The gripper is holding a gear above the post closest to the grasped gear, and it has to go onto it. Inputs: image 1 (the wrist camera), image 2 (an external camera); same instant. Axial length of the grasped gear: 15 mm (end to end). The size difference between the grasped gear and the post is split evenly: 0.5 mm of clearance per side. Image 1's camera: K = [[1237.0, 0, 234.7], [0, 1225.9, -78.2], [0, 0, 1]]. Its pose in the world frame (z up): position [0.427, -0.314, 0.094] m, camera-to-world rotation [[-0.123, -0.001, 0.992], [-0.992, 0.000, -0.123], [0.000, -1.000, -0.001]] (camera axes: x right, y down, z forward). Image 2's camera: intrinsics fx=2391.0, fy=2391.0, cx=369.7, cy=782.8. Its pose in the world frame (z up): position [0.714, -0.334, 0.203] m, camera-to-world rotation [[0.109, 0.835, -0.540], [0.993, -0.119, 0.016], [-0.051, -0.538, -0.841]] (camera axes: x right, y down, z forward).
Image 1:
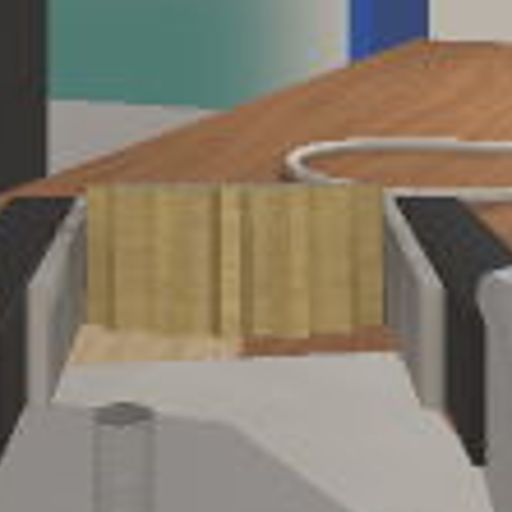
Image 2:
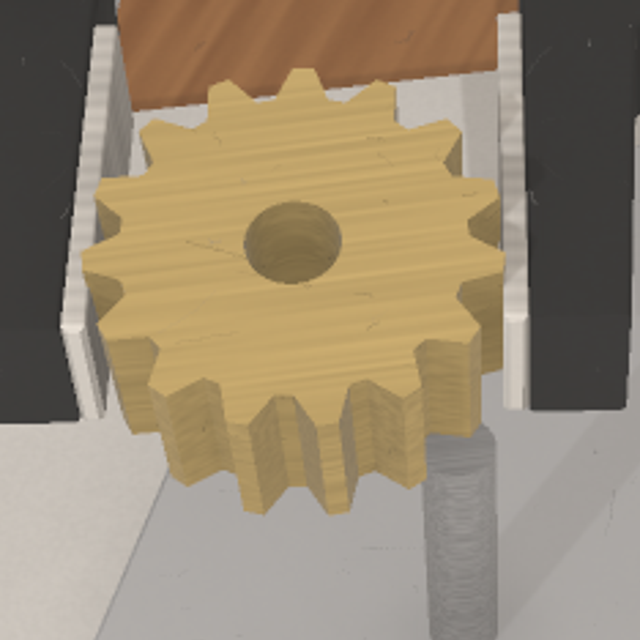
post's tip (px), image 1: [123, 414]
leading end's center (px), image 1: [235, 317]
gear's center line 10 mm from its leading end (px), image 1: [235, 228]
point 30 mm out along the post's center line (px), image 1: [123, 158]
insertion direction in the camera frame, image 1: [0.00, 1.00, 0.00]
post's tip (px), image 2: [458, 446]
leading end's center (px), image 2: [306, 341]
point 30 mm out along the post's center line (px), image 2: [450, 202]
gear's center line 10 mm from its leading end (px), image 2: [297, 276]
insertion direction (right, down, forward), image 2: [0.05, 0.54, 0.84]
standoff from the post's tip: 12.0 mm
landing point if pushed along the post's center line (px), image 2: [315, 432]
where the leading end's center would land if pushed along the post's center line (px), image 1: [235, 421]

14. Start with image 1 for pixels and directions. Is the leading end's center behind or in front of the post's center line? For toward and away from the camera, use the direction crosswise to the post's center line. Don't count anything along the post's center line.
in front

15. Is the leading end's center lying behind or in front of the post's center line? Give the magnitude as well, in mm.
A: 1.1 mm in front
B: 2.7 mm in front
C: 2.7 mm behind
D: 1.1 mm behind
B

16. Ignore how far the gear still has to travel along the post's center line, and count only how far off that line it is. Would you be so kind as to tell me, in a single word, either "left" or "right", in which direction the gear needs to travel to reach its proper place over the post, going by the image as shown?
left

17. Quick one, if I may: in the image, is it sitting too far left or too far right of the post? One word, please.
right

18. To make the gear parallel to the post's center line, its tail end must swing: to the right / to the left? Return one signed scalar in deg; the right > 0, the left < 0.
-0.3

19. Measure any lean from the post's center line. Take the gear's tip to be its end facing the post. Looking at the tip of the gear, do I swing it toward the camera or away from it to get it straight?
Away
